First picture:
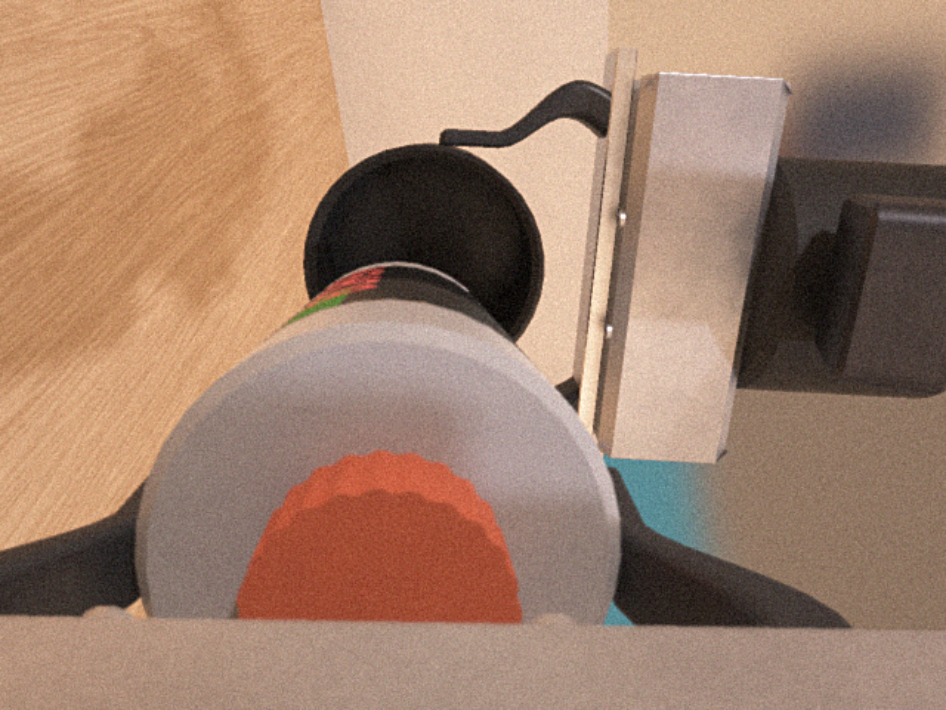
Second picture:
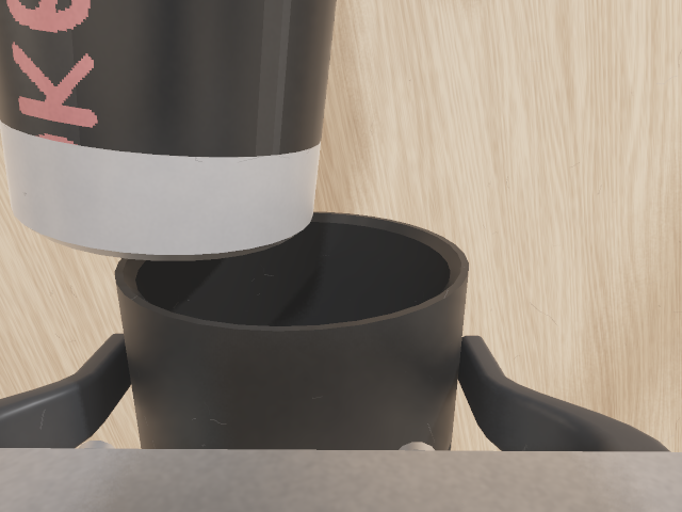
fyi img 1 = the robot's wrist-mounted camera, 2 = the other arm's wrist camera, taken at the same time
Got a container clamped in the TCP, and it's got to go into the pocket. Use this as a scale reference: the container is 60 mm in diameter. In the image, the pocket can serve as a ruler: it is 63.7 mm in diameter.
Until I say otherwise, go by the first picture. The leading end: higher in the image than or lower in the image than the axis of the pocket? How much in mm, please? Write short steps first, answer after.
Leading end at (397, 364), pocket at (424, 270)
Gap along the axis ≈ 7.6 mm
Pushed straight in, it lands at (399, 356)
Its miss has a component of 86.0 px down in the image
Scale that way ≈ 3.26 px/mm
Offset = 86.0 / 3.26 = 26.4 mm
Answer: 26.4 mm lower

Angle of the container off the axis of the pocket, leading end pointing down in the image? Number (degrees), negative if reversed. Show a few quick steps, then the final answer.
Leading end at (397, 364)
50 mm back along its center line: (394, 409)
If it were straight, that would be at (380, 433)
The difference has a component of 23.4 px up in the image
At about 4.13 px/mm, that's 23.4 / 4.13 = 5.7 mm
Its rear end leans asin(5.7 / 50) = 7° that way, so its leading end points down in the image
Answer: 7

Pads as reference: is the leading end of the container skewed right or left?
Left

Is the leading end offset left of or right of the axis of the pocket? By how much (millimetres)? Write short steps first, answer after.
Leading end at (397, 364), pocket at (424, 270)
Gap along the axis ≈ 7.6 mm
Pushed straight in, it lands at (399, 356)
Its miss has a component of 27.1 px left
Scale that way ≈ 3.36 px/mm
Offset = 27.1 / 3.36 = 8.1 mm
Answer: 8.1 mm left

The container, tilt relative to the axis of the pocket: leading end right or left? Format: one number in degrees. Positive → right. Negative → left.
-4
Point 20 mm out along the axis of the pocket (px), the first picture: (421, 284)
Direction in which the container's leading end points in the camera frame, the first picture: [-0.08, -0.20, 0.98]
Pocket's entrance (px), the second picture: (296, 252)
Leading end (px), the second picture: (174, 208)
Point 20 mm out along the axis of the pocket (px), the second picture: (293, 156)
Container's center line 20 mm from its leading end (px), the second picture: (174, 114)
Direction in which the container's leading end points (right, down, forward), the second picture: [-0.12, 0.91, 0.39]
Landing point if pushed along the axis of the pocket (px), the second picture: (178, 242)
